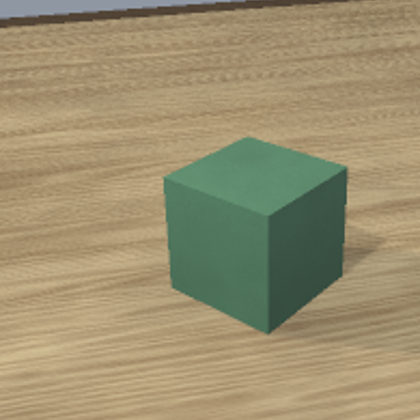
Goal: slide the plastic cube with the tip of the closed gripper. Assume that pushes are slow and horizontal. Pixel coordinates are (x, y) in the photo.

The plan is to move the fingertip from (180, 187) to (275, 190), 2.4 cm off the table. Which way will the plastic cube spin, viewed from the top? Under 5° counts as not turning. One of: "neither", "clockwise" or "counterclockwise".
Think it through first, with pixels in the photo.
In the photo, it goes mostly right.
The center of mass is at (257, 229). Projected to the push's height, it's at (256, 218).
The push's line passes above the center of mass.
Pushing right, above the center of mass, turns it clockwise.
Answer: clockwise
